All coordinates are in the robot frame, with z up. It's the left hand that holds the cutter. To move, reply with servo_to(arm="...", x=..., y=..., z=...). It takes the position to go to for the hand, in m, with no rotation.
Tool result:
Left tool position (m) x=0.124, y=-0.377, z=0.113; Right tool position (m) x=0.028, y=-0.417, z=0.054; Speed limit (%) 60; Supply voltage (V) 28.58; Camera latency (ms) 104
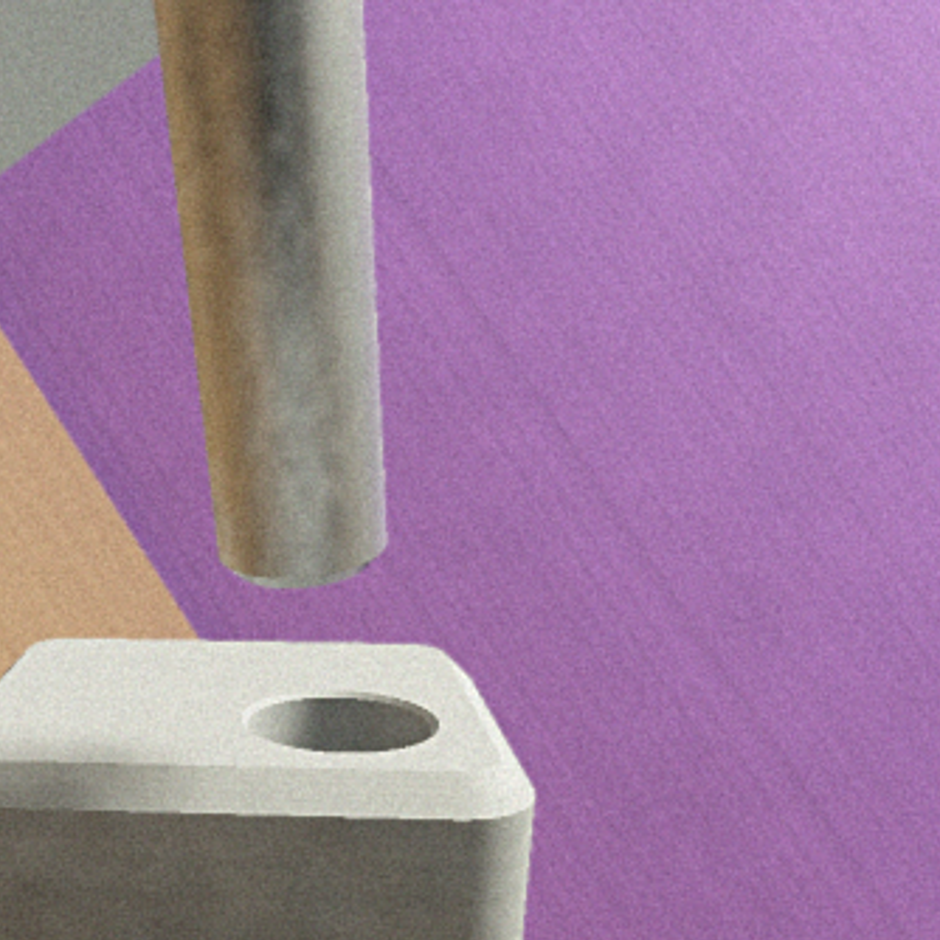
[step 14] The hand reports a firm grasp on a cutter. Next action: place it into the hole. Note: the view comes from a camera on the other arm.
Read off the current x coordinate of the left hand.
0.124
